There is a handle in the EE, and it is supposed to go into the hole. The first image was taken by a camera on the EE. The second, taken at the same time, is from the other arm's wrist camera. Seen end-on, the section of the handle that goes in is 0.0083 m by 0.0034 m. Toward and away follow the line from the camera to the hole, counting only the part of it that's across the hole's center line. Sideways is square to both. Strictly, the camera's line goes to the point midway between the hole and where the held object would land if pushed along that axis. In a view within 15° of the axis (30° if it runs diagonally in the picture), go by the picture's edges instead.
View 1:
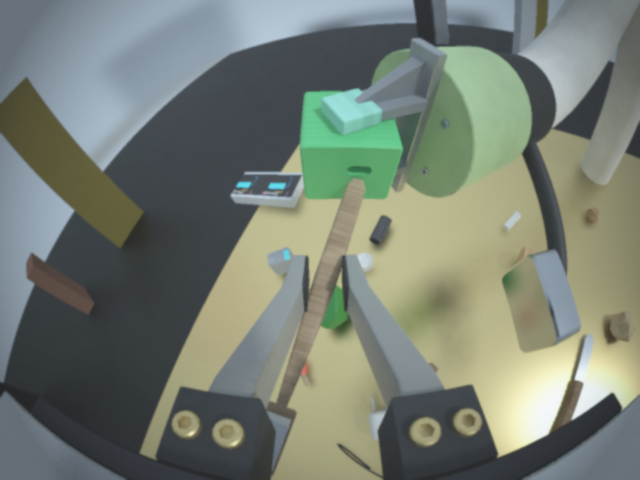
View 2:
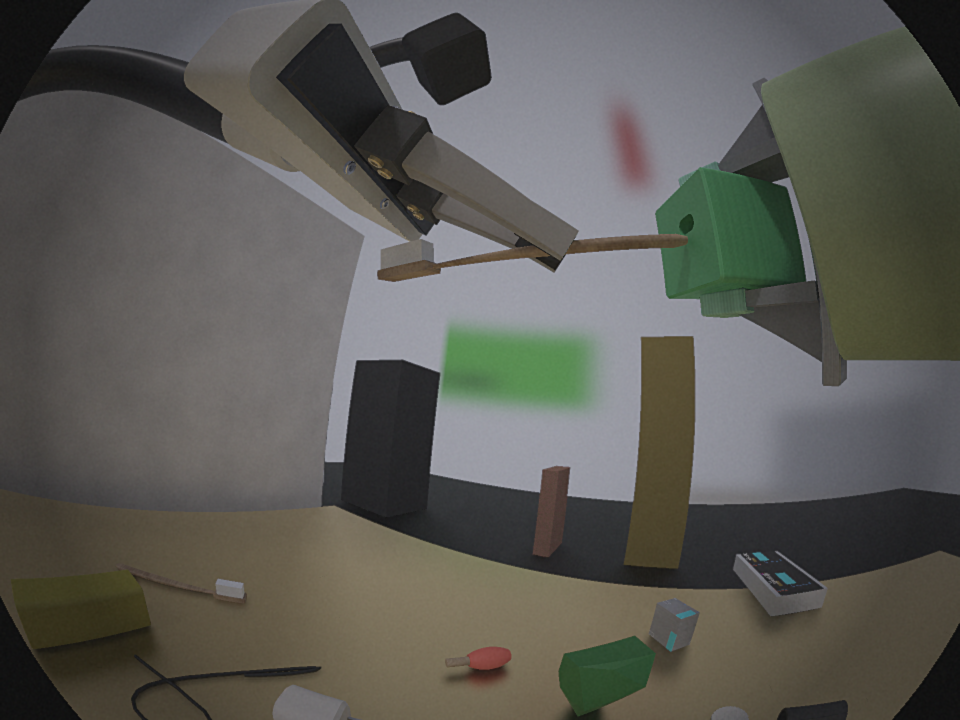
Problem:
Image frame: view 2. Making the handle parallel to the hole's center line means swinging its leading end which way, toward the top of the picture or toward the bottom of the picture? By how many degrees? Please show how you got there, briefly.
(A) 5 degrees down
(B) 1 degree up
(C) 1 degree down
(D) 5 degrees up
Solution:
Leading end at (686, 240)
50 mm back along its center line: (539, 250)
If it were straight, that would be at (534, 238)
The difference has a component of 14.5 px toward the bottom of the picture
At about 3.08 px/mm, that's 14.5 / 3.08 = 4.7 mm
Its tail end leans asin(4.7 / 50) = 5° that way, so its leading end points toward the top of the picture
So: A
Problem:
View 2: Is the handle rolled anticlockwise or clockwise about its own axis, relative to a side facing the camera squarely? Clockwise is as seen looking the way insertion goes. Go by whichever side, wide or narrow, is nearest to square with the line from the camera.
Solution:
Anticlockwise
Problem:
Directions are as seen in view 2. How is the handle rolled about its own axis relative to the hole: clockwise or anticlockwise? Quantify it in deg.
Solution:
Clockwise, 2 degrees
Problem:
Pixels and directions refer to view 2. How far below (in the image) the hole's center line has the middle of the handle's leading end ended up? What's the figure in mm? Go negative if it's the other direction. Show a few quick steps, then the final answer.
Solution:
Leading end at (686, 240), hole at (686, 224)
Gap along the axis ≈ 0.9 mm
Pushed straight in, it lands at (688, 240)
Its miss has a component of 15.7 px toward the bottom of the picture
Scale that way ≈ 3.03 px/mm
Offset = 15.7 / 3.03 = 5.2 mm
So: 5.2
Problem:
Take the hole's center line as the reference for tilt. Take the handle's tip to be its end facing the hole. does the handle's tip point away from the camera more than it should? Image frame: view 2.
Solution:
no
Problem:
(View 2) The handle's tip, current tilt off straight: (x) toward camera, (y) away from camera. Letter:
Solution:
x
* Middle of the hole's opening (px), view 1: (359, 170)
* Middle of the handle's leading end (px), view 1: (358, 180)
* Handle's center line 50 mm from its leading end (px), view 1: (321, 290)
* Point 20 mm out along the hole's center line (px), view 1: (363, 211)
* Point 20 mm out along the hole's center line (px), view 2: (631, 221)
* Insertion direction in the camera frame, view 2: [0.99, -0.05, -0.09]
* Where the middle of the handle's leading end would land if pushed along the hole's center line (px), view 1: (358, 179)
